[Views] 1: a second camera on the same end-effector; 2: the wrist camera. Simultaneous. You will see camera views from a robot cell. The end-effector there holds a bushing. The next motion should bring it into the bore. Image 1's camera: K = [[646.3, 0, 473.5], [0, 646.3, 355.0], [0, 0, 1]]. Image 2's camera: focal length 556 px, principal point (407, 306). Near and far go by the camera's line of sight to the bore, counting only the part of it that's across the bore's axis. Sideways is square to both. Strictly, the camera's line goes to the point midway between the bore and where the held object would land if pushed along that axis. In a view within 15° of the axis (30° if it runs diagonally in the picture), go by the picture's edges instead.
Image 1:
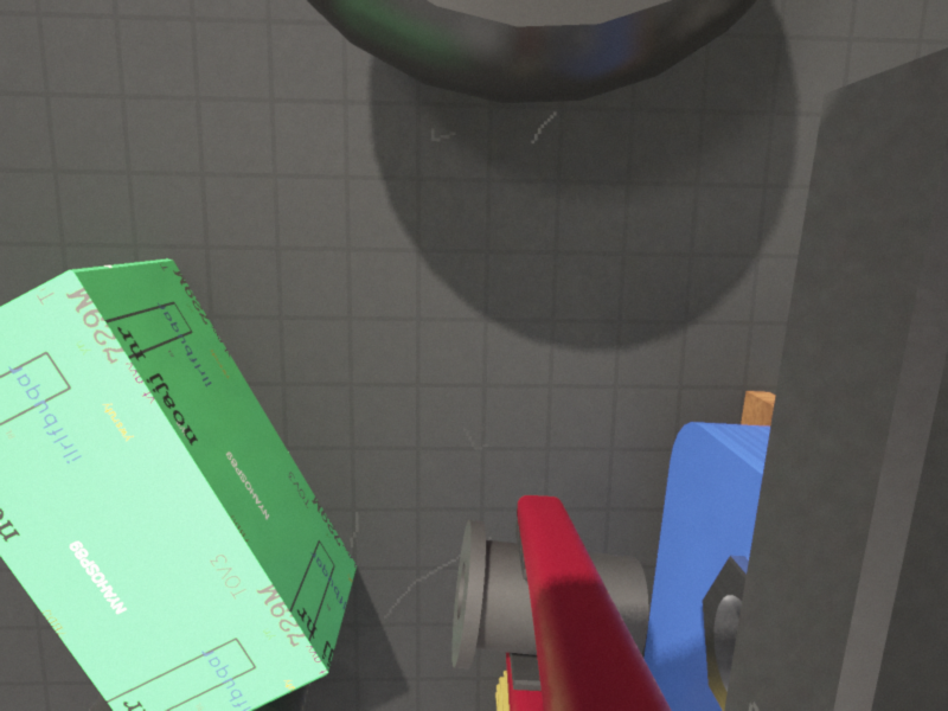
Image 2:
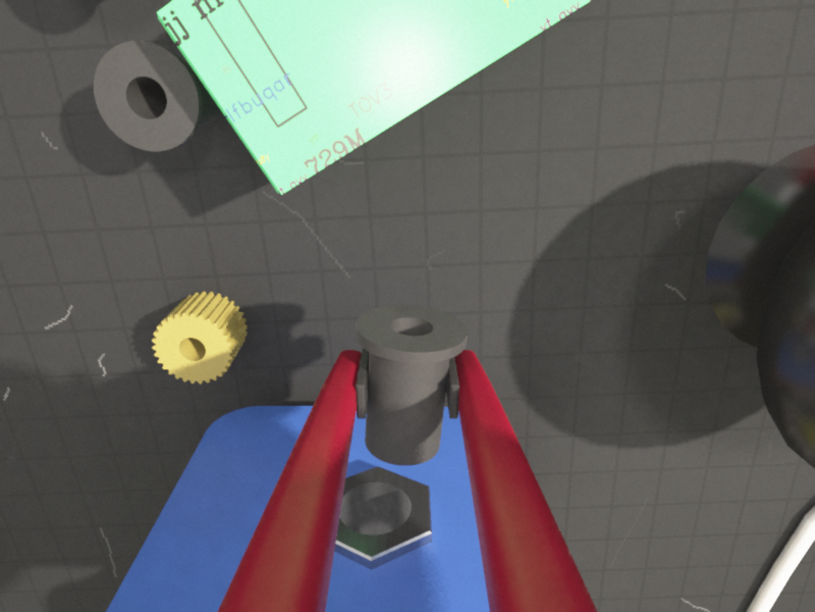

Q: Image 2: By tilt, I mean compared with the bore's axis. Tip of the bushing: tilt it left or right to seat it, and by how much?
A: Right by 4°
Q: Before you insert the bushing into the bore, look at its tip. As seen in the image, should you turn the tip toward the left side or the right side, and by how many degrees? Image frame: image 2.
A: The right side, 4 degrees
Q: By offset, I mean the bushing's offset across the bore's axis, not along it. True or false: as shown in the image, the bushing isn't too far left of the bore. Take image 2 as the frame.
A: True
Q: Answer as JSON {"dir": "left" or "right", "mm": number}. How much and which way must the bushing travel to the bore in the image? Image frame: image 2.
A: {"dir": "left", "mm": 5.7}
